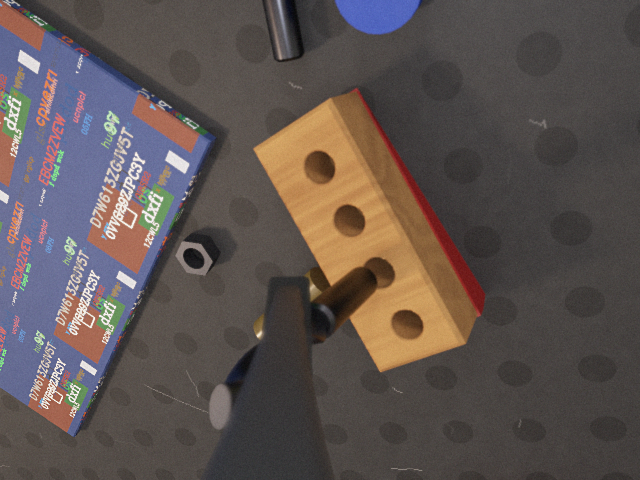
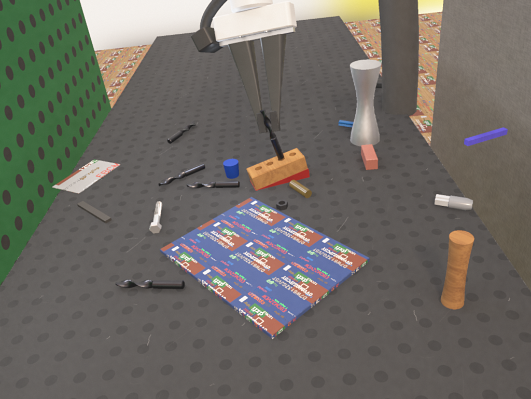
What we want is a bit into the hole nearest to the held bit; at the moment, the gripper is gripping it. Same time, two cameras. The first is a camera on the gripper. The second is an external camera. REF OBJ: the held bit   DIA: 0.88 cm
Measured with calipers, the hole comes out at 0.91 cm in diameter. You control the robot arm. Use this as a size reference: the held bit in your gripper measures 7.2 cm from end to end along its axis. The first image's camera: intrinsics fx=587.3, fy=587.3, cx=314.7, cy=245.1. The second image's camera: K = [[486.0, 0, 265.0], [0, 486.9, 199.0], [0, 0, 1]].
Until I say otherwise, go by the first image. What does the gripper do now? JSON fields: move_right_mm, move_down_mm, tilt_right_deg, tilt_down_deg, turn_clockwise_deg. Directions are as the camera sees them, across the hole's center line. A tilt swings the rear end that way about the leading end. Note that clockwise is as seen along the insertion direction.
{"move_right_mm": 3.3, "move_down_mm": -1.6, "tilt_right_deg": 0, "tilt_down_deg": 5, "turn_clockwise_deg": 0}

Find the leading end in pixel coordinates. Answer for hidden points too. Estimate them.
x=363, y=281

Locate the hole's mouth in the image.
x=378, y=273

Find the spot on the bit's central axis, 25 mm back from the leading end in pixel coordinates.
x=328, y=312

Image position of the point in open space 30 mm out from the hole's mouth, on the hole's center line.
x=337, y=320

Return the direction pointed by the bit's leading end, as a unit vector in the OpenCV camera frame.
[0.40, -0.23, 0.89]

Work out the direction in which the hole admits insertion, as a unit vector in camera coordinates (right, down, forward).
[0.40, -0.32, 0.86]

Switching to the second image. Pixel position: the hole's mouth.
x=281, y=158

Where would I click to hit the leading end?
x=281, y=158

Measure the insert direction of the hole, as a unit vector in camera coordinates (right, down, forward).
[0.26, 0.78, 0.56]

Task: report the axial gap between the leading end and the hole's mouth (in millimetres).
3

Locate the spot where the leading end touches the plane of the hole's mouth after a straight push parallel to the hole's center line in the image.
x=281, y=160

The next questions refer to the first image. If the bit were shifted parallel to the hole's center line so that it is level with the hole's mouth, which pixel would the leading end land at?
x=366, y=277
